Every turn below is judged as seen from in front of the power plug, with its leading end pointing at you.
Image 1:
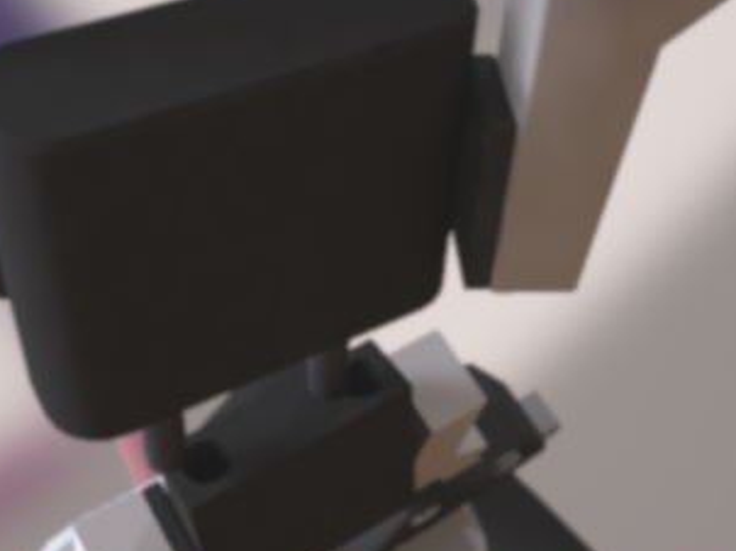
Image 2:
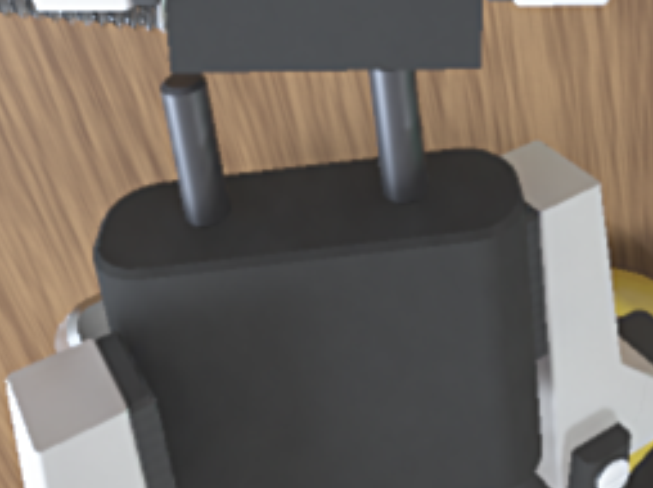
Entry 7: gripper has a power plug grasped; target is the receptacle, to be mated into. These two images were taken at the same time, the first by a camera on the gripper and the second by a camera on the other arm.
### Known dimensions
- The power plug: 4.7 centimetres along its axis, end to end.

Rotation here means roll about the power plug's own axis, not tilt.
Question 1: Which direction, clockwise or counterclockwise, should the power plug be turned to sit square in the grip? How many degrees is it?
28° counterclockwise

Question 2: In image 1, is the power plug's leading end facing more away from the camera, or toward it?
away

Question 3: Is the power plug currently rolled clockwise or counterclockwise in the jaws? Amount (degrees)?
28° clockwise
